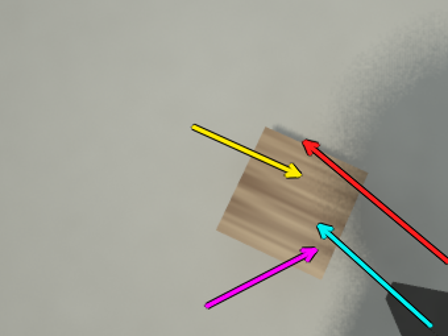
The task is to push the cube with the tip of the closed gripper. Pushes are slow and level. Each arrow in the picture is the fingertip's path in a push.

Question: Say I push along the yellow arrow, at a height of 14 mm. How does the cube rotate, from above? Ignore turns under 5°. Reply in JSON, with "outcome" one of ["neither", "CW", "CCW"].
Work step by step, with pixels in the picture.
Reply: The push goes from [193, 127] to [298, 174].
In the picture, it goes mostly right.
The center of mass is at [294, 203].
The push's line passes above the center of mass.
Pushing right, above the center of mass, turns it clockwise.
Answer: {"outcome": "CW"}
